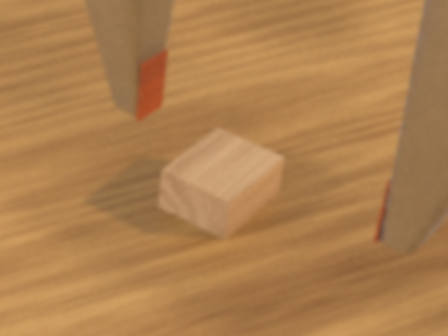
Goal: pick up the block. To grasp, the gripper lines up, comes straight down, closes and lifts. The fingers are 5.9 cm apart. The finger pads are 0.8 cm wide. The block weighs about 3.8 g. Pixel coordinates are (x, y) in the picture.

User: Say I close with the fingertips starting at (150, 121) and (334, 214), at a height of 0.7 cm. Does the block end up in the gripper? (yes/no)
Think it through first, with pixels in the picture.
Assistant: Way in: clear.
The fingers overlap it by 0.5 cm from their tips.
Width at the pads: 2.0 cm
Once gripped, the pads press on it head-on.
Weight: about 3.8 g
Center of mass: (221, 181), 0.8 cm horizontally from the middle of where it's gripped
The pads can hold that.
Answer: yes
